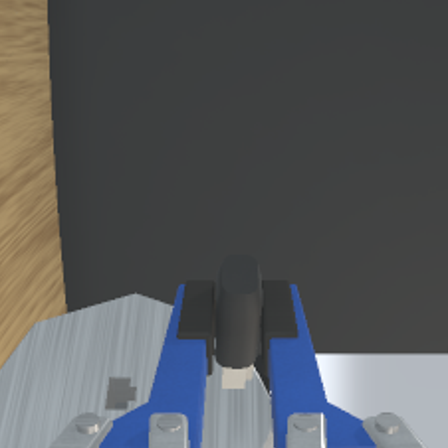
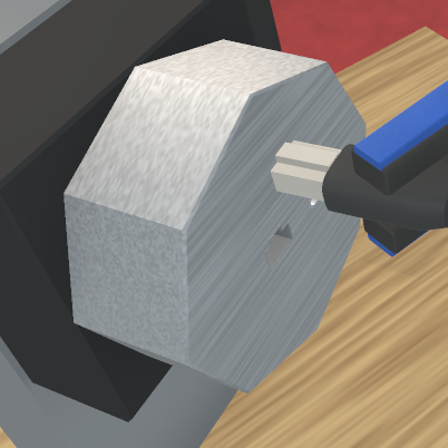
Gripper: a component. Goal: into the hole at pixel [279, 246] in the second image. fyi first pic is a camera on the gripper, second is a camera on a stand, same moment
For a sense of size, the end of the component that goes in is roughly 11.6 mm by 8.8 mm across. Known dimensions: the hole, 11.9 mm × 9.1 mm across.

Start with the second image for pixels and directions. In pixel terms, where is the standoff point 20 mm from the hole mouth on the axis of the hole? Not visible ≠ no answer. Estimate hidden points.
(342, 265)
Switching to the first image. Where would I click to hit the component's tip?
(233, 372)
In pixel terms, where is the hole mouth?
(118, 393)
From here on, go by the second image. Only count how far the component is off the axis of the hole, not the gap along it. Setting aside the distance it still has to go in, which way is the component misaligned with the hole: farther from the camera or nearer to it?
Nearer
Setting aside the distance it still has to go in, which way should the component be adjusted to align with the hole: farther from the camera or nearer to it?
Farther
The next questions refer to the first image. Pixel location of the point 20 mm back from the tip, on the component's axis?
(236, 333)
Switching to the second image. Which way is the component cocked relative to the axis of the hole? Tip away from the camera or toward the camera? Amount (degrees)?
0°
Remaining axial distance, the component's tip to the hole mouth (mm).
10.5 mm
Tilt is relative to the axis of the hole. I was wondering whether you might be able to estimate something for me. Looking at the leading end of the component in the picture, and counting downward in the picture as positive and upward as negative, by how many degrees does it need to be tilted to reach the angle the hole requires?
-3°
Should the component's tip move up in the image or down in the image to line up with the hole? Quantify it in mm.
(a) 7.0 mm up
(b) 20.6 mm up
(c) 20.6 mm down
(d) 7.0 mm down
c
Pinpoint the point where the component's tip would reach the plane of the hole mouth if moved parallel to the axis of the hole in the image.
(248, 155)
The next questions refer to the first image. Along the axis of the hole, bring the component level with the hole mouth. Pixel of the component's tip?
(232, 391)
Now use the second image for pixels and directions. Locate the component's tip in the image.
(284, 165)
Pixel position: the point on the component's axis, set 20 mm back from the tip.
(357, 180)
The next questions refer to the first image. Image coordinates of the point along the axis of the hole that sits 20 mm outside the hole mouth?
(109, 355)
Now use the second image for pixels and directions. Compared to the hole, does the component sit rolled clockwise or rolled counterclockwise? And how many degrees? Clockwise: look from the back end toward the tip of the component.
0°
